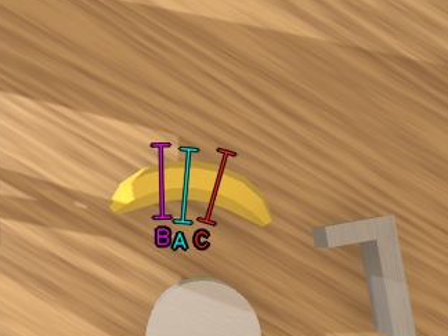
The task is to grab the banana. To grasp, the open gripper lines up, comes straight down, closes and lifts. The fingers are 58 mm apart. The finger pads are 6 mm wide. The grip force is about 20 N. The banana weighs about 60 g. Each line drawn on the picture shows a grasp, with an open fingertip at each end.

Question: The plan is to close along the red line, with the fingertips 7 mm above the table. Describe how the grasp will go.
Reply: It's held firmly, and lifts cleanly.
